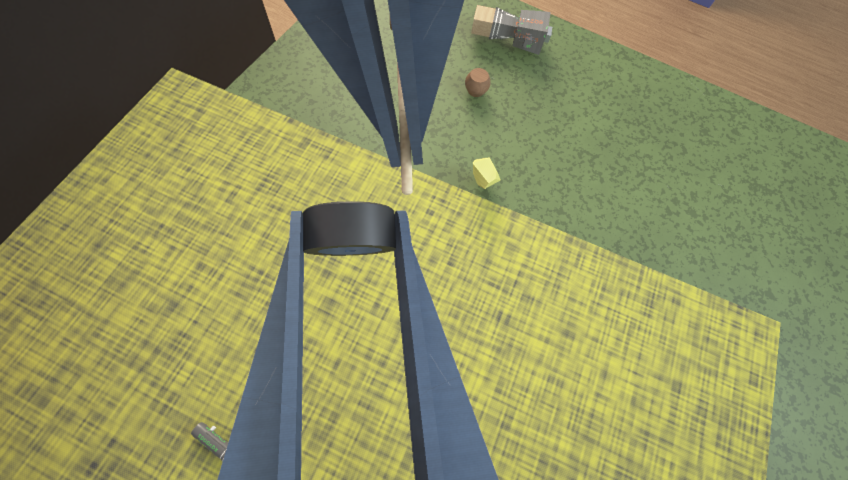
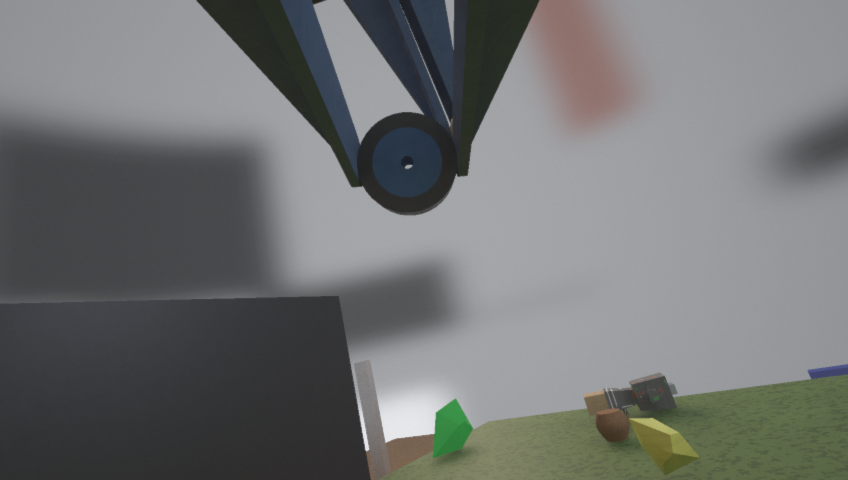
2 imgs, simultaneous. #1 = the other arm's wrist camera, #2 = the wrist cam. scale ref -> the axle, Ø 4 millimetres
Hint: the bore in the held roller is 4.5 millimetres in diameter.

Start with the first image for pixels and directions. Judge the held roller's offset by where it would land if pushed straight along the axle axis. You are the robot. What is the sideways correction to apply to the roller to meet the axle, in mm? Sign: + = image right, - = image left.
+22 mm
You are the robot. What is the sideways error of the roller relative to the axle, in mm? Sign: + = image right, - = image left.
-22 mm
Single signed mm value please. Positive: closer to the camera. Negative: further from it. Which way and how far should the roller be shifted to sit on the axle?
16
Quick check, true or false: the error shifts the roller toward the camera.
False
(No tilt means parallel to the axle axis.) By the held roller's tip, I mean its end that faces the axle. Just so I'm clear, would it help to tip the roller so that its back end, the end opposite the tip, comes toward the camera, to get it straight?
No
